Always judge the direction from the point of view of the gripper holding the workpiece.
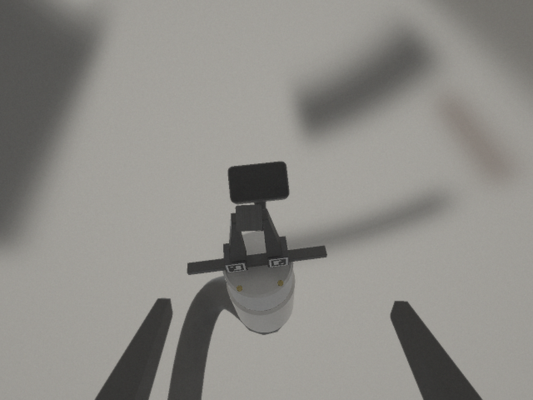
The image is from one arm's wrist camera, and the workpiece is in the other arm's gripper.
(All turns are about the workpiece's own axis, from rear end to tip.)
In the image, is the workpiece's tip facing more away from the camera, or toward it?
toward
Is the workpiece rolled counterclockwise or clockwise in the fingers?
counterclockwise
